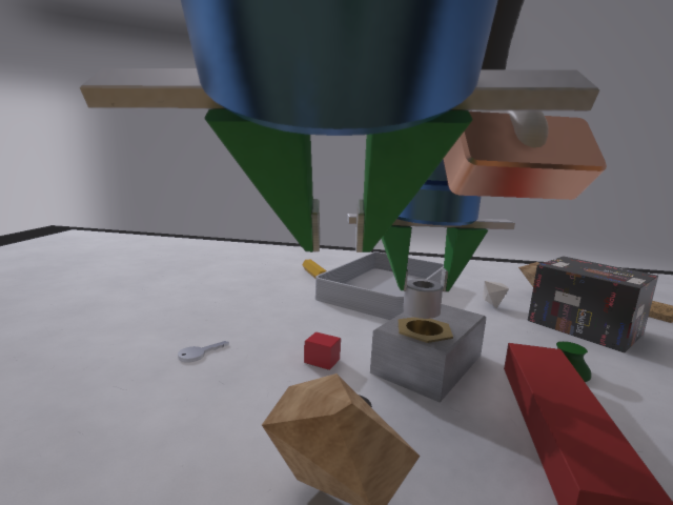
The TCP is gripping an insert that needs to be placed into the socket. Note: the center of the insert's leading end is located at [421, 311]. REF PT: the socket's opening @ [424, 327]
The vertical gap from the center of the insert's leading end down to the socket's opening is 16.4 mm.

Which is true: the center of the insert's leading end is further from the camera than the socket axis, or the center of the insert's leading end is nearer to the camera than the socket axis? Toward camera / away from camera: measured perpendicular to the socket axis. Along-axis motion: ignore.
nearer
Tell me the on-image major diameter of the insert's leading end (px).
37
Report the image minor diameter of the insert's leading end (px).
14
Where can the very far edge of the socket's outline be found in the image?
[425, 320]
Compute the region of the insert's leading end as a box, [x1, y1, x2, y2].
[403, 304, 440, 318]
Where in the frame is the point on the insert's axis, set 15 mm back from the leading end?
[423, 293]
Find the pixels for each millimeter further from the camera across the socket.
0.5
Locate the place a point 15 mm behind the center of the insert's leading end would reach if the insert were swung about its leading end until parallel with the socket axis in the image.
[423, 293]
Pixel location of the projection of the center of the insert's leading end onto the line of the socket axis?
[426, 309]
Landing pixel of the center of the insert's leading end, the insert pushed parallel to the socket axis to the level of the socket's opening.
[419, 329]
